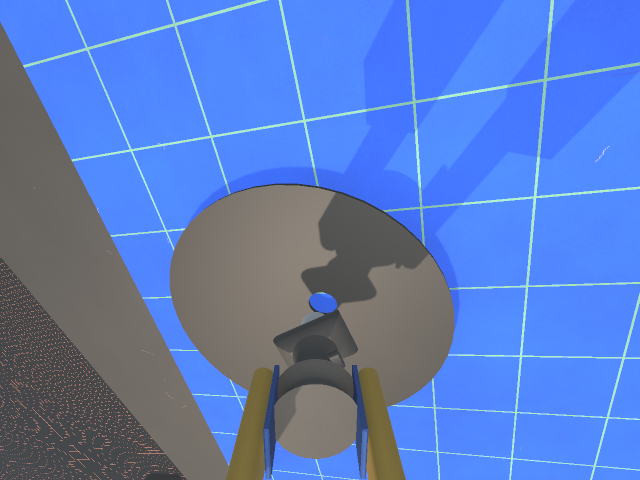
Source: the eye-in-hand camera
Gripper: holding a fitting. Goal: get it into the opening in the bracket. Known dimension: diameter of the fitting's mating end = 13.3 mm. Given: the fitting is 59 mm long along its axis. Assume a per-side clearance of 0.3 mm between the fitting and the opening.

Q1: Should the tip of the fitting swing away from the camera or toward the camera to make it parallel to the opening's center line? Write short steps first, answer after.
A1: If it were straight, the fitting would be seen about 44° from end-on
It's seen about 29° from end-on
Its rear end leans 44 - 29 = 15° toward the camera, so its tip points away from the camera
Final answer: Toward
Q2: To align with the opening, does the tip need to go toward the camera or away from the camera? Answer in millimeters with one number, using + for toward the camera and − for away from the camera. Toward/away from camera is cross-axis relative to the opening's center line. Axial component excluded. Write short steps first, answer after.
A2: Tip at (315, 324), opening at (322, 304)
Gap along the axis ≈ 8.7 mm
Pushed straight in, it lands at (319, 311)
Its miss has a component of 8.4 px away from the camera
Scale that way ≈ 1.59 px/mm
Offset = 8.4 / 1.59 = 5.3 mm
Final answer: 5.3
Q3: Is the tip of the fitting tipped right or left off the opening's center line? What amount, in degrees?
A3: Left, 9°
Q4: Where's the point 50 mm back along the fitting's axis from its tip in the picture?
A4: (315, 401)
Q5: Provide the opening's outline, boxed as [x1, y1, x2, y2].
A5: [308, 292, 337, 315]
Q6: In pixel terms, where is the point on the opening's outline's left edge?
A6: (308, 299)
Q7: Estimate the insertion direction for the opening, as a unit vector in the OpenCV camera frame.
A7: [0.21, -0.49, 0.85]
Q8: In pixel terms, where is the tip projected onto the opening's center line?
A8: (319, 316)
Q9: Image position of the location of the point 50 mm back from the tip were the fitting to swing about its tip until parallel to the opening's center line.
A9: (285, 423)
